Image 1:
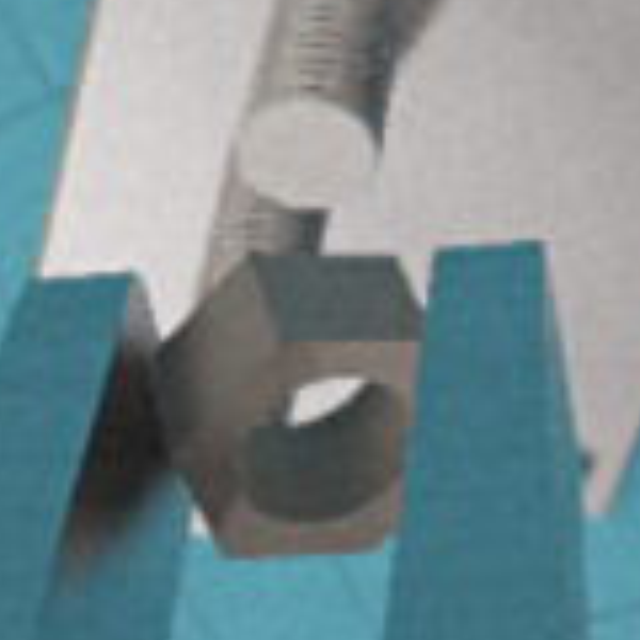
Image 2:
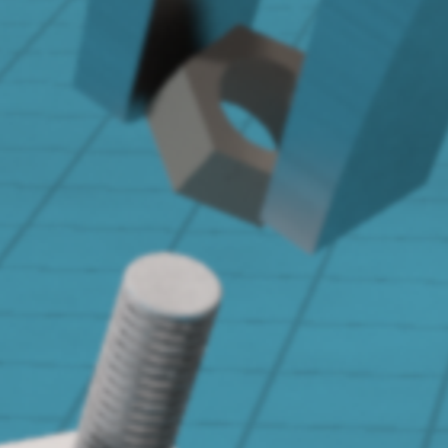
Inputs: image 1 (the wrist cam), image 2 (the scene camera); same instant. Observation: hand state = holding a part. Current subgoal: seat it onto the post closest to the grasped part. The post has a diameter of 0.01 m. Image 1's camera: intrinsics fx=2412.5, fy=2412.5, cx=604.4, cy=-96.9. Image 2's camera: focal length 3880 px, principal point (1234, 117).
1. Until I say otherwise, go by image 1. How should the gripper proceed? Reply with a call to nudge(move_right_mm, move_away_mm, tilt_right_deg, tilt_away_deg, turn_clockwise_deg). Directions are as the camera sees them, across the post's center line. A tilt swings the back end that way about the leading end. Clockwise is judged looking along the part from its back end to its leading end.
nudge(-1.5, 0.0, -20, 5, 0)
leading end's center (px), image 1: (293, 356)
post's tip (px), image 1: (307, 155)
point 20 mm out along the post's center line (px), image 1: (266, 362)
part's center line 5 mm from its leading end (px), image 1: (313, 411)
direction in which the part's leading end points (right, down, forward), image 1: [-0.34, -0.50, 0.80]
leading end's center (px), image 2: (228, 148)
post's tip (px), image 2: (174, 283)
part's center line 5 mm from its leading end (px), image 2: (252, 122)
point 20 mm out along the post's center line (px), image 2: (222, 132)
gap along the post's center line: 19 mm
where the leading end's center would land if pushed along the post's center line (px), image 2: (182, 292)
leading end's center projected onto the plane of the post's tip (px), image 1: (329, 159)
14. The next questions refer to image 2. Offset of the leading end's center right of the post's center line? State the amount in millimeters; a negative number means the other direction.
1
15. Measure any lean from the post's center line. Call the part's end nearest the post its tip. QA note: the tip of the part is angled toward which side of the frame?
Left
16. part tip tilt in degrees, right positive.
-17
